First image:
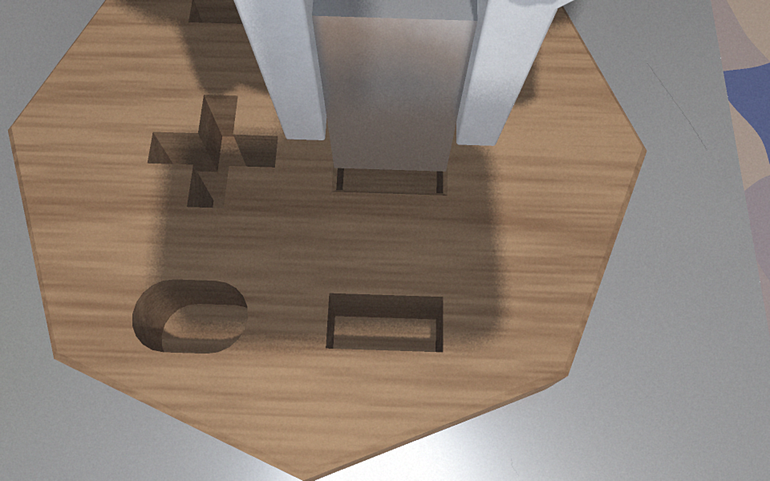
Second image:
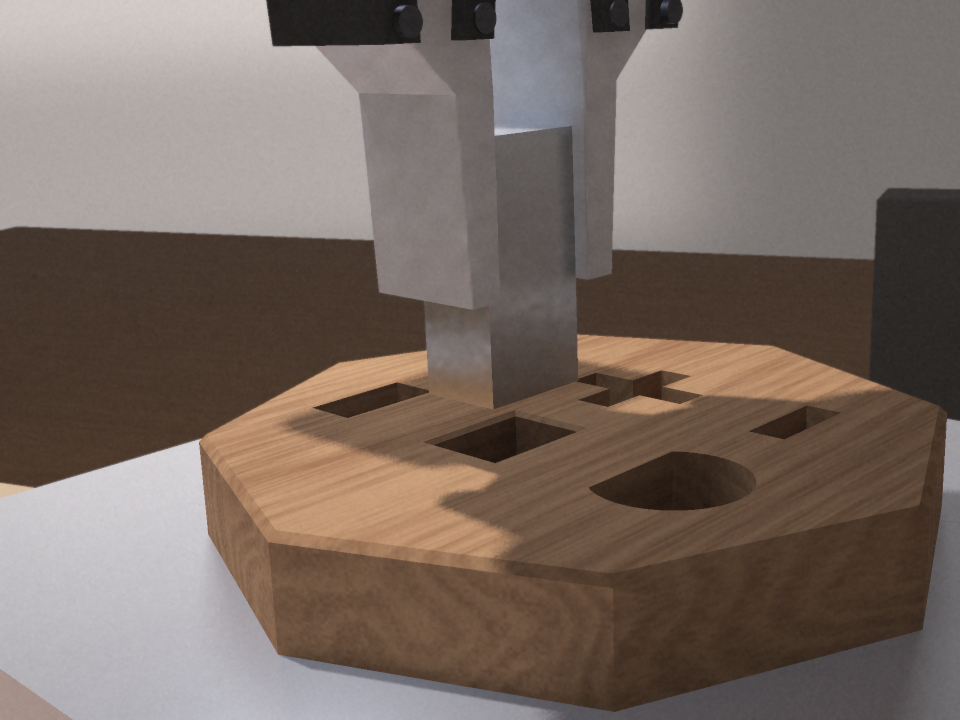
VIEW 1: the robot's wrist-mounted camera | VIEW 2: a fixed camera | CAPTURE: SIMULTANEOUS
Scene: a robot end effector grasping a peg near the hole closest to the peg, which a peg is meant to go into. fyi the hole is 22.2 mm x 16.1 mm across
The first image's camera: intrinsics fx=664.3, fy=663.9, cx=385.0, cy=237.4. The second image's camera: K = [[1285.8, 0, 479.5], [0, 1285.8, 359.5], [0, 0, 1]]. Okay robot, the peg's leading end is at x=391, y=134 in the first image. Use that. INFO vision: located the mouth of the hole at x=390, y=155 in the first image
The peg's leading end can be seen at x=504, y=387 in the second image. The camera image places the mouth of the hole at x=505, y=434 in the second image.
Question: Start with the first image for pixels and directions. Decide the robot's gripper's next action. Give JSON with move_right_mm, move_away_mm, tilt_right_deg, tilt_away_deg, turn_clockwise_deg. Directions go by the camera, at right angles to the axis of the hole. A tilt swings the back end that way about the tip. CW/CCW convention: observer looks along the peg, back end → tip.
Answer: {"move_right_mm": 0.1, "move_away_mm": 0.0, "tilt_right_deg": 0, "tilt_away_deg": 0, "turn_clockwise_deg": 0}
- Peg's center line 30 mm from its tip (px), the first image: x=394, y=39
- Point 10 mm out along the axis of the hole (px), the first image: x=391, y=131
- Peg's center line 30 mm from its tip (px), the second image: x=497, y=218
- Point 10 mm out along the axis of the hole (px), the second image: x=503, y=381
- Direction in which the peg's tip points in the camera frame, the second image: [0.04, 0.97, 0.25]
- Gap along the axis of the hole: 8.9 mm
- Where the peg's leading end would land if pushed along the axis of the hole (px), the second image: x=506, y=434
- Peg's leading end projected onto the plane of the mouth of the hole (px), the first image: x=390, y=155
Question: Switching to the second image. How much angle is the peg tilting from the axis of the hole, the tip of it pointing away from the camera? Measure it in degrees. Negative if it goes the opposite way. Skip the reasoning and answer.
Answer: 0
